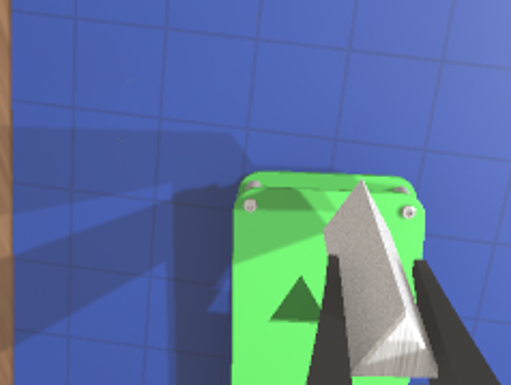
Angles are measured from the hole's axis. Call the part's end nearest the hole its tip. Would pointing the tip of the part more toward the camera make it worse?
Yes
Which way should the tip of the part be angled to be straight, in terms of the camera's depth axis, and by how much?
Away from the camera, 7°
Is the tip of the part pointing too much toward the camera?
Yes
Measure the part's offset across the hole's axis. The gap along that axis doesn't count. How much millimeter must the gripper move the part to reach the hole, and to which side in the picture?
19.8 mm to the left
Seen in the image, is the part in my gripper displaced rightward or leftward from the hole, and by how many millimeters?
Rightward, 19.8 mm
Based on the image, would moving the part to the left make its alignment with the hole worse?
No
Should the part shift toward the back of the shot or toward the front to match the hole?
Toward the back
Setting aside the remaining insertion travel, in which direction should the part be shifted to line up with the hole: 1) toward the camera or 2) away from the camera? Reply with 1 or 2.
2
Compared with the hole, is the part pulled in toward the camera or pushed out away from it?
Pulled in
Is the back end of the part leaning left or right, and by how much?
Right, 3°
